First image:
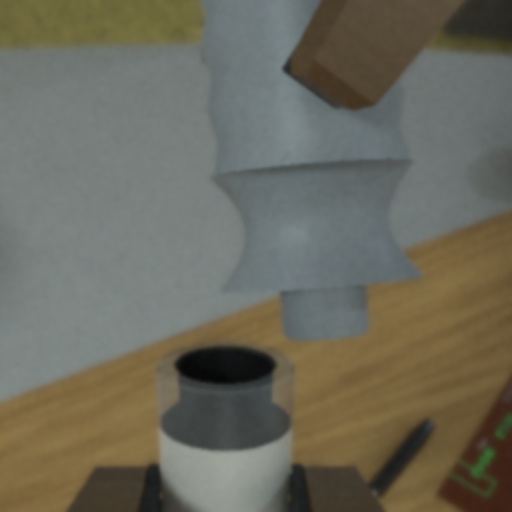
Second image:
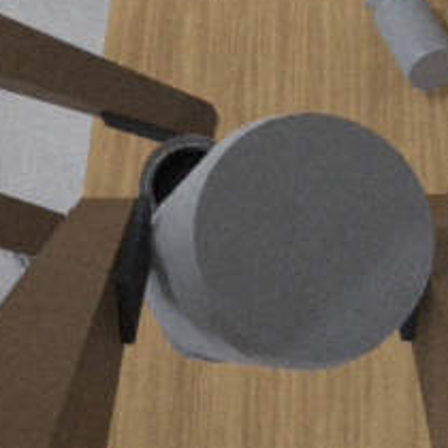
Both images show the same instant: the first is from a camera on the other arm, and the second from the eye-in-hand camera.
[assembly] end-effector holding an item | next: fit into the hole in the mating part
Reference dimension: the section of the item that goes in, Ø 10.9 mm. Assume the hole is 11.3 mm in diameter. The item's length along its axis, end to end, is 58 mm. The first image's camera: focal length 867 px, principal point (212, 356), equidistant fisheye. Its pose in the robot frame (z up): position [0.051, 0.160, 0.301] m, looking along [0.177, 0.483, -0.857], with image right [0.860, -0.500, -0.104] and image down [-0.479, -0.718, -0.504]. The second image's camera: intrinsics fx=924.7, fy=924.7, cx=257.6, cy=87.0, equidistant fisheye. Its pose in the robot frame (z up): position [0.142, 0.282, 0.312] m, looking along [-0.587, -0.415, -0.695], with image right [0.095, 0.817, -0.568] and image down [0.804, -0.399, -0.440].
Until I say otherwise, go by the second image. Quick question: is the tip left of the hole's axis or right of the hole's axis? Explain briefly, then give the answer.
Tip at (206, 276), hole at (190, 185)
Gap along the axis ≈ 1.4 mm
Pushed straight in, it lands at (207, 276)
Its miss has a component of 17.9 px right
Scale that way ≈ 6.5 px/mm
Offset = 17.9 / 6.5 = 2.8 mm
Final answer: right

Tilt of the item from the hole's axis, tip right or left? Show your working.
Tip at (206, 276)
50 mm back along its center line: (294, 244)
If it were straight, that would be at (173, 254)
The difference has a component of 120.4 px right
At about 10.19 px/mm, that's 120.4 / 10.19 = 11.8 mm
Its tail end leans asin(11.8 / 50) = 14° that way, so its tip points left
Final answer: left

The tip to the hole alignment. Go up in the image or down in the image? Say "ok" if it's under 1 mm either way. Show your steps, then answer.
Tip at (206, 276), hole at (190, 185)
Gap along the axis ≈ 1.4 mm
Pushed straight in, it lands at (207, 276)
Its miss has a component of 90.7 px down in the image
Scale that way ≈ 6.47 px/mm
Offset = 90.7 / 6.47 = 14.0 mm
Final answer: up

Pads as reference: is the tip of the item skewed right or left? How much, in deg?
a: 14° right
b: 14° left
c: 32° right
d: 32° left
b

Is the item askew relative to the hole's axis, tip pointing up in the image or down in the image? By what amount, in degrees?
down, 1°

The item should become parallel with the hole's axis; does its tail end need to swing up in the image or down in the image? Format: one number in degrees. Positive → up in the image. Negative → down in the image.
-1

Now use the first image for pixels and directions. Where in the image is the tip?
(326, 333)

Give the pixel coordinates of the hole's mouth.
(225, 363)

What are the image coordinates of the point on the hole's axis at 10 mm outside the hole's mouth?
(225, 283)

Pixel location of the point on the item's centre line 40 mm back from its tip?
(297, 19)

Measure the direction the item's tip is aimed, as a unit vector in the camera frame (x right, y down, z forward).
[0.09, 0.98, 0.15]

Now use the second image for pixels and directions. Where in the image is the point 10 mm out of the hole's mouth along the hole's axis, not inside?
(184, 176)

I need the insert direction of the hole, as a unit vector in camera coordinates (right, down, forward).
[0.01, 0.24, 0.97]

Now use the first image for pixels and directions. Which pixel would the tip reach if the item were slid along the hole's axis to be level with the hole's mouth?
(325, 344)

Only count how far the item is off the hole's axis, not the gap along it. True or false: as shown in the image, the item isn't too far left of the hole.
True

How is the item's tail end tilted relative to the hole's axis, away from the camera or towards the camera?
away

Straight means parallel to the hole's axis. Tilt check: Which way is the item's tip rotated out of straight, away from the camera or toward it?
The tip is rotated 12° toward the camera.
